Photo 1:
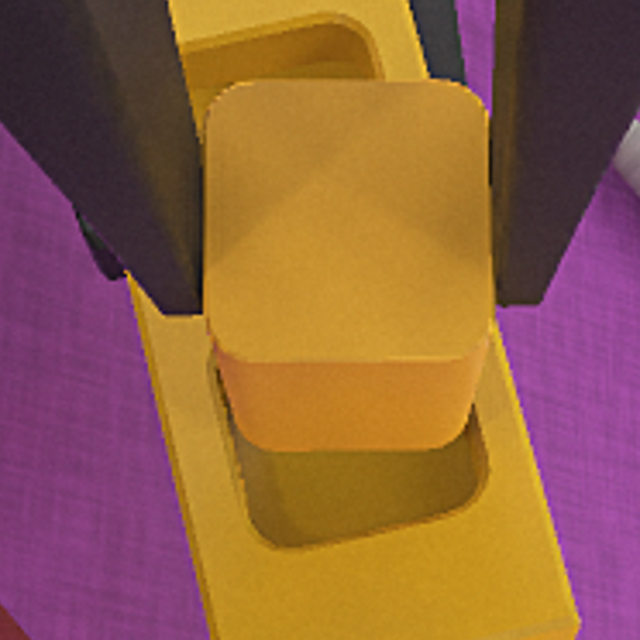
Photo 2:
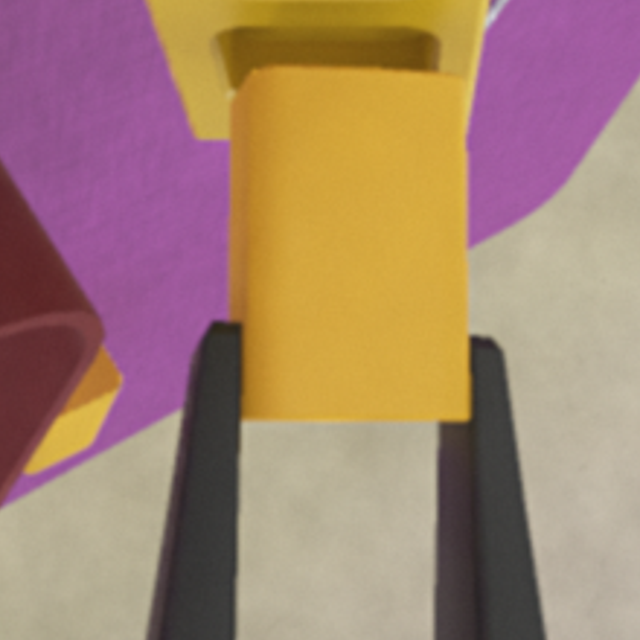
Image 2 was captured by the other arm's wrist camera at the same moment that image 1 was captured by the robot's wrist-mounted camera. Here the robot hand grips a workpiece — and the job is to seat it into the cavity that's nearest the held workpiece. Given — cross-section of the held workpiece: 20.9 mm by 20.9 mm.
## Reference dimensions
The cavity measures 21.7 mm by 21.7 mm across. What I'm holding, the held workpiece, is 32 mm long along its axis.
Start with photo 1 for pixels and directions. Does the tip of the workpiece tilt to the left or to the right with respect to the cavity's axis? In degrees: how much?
left, 1 deg

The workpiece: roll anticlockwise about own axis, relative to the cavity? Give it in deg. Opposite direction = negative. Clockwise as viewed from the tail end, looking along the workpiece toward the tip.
-13

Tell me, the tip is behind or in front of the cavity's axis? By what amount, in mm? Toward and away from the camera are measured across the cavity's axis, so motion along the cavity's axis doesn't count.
behind, 5.9 mm

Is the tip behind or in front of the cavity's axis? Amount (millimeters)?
behind, 5.9 mm

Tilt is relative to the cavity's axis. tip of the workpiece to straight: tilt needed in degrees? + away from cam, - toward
-8°

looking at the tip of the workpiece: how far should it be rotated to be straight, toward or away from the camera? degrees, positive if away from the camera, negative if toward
-8°

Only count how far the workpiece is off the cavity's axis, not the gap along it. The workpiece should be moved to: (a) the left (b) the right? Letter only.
a

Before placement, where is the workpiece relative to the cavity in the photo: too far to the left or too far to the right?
It's too far to the right.
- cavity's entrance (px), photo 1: (347, 417)
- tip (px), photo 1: (350, 336)
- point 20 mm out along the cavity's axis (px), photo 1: (337, 332)
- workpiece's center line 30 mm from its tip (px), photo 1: (348, 229)
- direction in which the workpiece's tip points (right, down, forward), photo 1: [-0.04, 0.09, 1.00]
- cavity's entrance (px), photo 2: (327, 69)
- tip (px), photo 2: (343, 91)
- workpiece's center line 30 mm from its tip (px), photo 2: (344, 396)
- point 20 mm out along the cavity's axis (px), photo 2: (325, 256)
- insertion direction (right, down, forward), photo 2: [0.00, -0.96, 0.28]
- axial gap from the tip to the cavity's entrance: 4.6 mm
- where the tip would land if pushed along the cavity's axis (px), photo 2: (344, 48)
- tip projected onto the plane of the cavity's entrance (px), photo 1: (352, 355)
